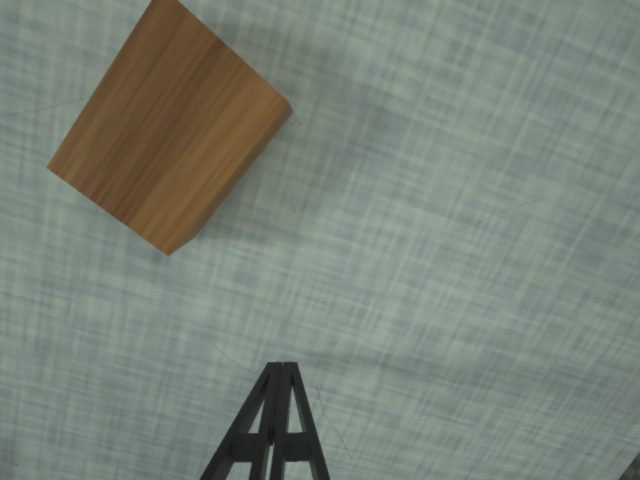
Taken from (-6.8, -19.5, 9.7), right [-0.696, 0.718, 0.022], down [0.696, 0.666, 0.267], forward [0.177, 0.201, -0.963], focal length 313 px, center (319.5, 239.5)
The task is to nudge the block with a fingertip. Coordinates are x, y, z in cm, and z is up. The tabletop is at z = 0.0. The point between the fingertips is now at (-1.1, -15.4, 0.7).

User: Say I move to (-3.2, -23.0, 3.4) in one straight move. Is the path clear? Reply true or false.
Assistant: true
